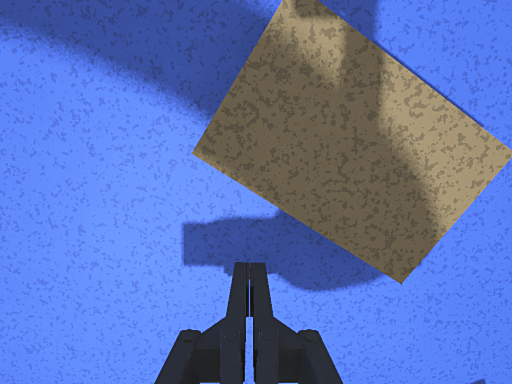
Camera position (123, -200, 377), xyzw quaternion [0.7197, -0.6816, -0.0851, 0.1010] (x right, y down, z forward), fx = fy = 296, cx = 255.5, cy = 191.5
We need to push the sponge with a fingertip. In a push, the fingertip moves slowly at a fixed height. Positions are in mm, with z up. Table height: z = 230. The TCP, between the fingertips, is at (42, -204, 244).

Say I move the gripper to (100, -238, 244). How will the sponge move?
It slides along with almost no turn.
